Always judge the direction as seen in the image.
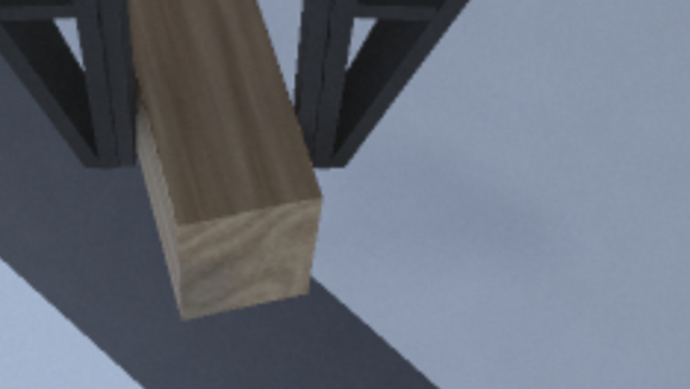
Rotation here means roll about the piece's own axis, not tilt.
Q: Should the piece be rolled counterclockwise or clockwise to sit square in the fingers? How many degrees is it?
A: 14 degrees clockwise
